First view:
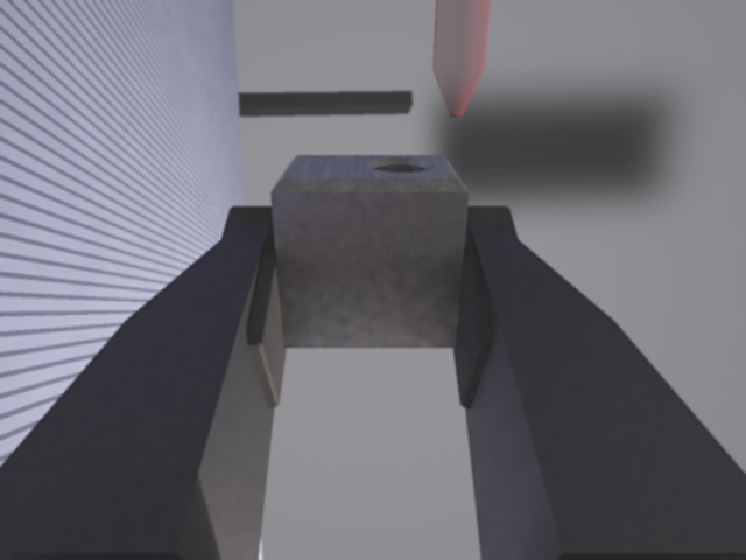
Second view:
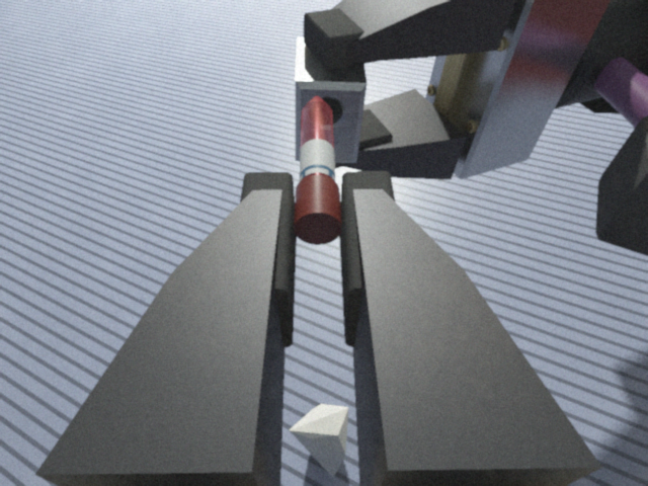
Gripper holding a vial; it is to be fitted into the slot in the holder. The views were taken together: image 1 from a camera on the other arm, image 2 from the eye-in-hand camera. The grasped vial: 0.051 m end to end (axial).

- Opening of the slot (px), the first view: (400, 164)
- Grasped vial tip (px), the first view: (455, 116)
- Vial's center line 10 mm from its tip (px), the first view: (459, 53)
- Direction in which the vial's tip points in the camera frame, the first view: [0.00, 0.90, 0.43]
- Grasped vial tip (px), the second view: (316, 99)
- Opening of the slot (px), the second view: (327, 113)
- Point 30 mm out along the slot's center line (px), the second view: (329, 175)
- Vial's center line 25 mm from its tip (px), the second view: (317, 153)
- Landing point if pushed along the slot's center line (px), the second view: (316, 85)
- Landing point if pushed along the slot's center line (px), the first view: (451, 160)
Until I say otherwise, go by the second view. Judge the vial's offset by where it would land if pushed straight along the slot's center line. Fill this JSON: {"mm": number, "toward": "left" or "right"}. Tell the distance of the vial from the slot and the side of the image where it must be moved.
{"mm": 3.2, "toward": "right"}
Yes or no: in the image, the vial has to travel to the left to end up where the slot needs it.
No
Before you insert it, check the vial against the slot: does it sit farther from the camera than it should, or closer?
Closer
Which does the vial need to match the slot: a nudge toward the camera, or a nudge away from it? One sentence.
It needs a nudge away from the camera.
